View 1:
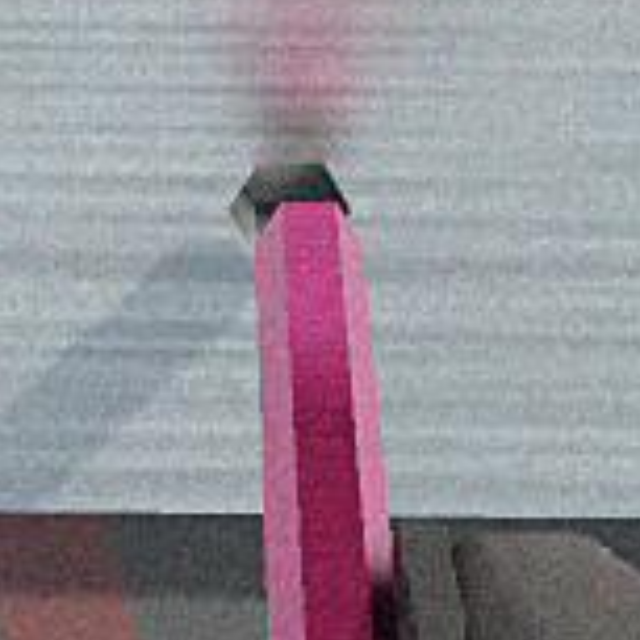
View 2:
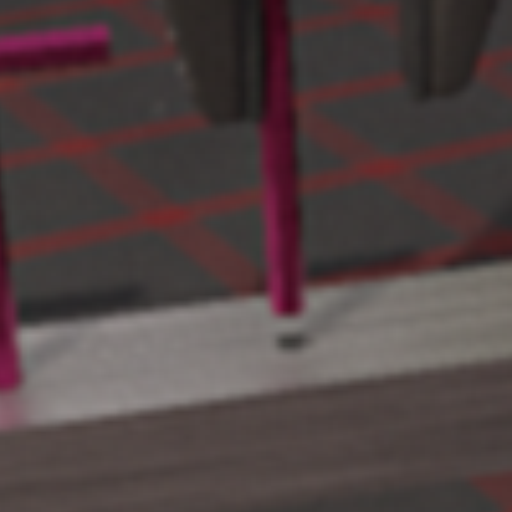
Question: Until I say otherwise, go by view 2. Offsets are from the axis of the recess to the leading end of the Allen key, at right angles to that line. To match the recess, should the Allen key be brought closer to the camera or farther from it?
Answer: Farther
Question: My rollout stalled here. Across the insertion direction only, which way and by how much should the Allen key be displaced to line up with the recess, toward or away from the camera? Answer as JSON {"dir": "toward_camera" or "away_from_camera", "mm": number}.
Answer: {"dir": "away_from_camera", "mm": 1}
